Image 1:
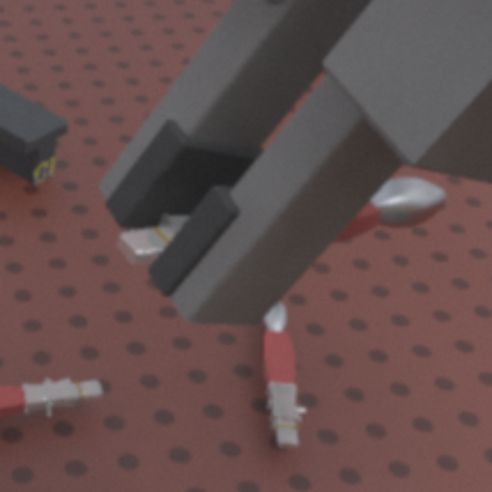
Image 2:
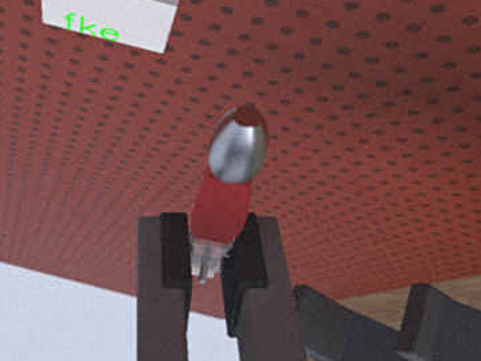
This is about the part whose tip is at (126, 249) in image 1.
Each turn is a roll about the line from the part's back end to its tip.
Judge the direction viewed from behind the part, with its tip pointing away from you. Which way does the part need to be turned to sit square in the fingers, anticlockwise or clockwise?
anticlockwise
